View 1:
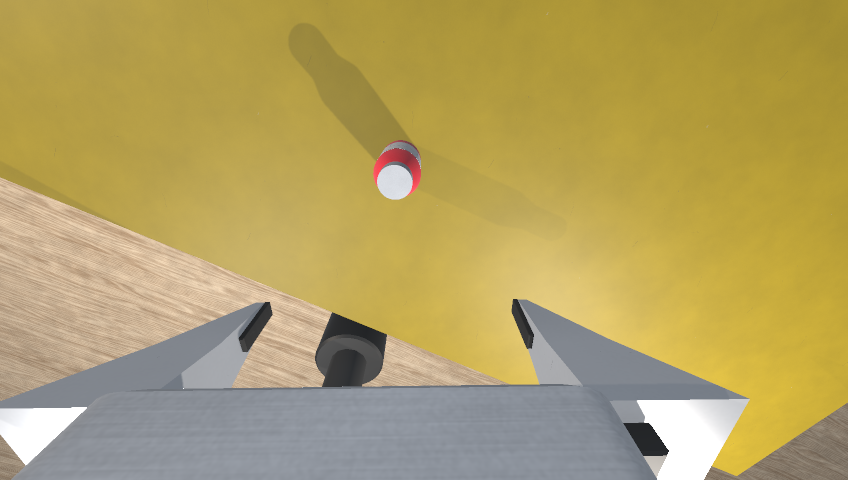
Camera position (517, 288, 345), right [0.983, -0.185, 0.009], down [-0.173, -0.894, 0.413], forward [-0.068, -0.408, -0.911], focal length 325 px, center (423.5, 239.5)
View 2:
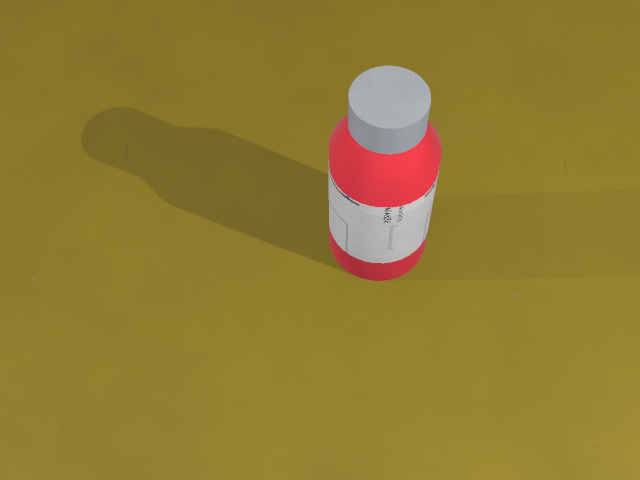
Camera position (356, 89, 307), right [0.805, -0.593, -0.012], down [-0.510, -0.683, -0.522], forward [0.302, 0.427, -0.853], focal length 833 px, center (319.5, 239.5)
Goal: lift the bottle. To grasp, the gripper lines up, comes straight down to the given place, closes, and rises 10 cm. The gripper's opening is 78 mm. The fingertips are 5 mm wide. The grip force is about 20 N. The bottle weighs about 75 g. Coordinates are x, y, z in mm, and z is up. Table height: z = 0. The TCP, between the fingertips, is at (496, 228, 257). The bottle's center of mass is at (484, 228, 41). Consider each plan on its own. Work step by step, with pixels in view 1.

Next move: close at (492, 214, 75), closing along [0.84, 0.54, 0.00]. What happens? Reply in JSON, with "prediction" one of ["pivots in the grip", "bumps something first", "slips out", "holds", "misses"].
Open fingertips: (377, 221) and (442, 160)
Their height above the table: 75 mm
Way in: clear.
The fingers overlap it by 18 mm from their tips.
They meet a corner or a slope.
That's too steep for friction to hold.
Answer: {"prediction": "slips out"}

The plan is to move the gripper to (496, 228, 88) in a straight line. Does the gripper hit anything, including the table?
Path of the gripper's tip: (392, 306) to (409, 179)
Height above the table: 257 mm to 88 mm
Nothing is in the way.
Answer: No
